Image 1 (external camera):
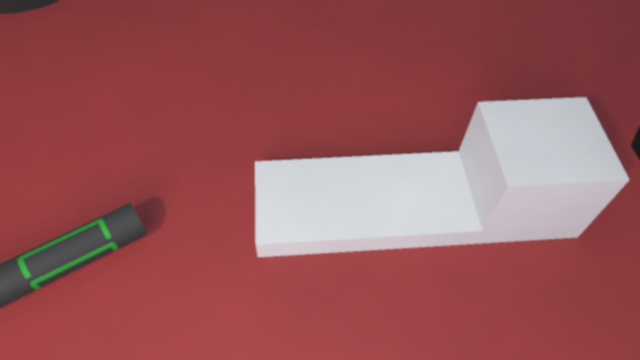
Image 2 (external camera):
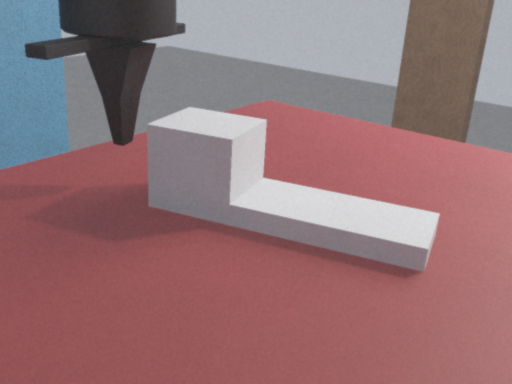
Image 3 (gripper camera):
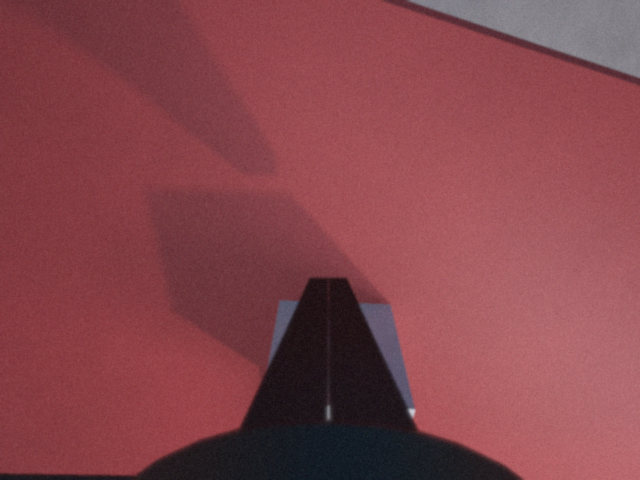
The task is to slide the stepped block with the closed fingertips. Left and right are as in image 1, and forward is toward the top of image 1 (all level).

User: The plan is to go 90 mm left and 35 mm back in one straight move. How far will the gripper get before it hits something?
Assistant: About 24 mm
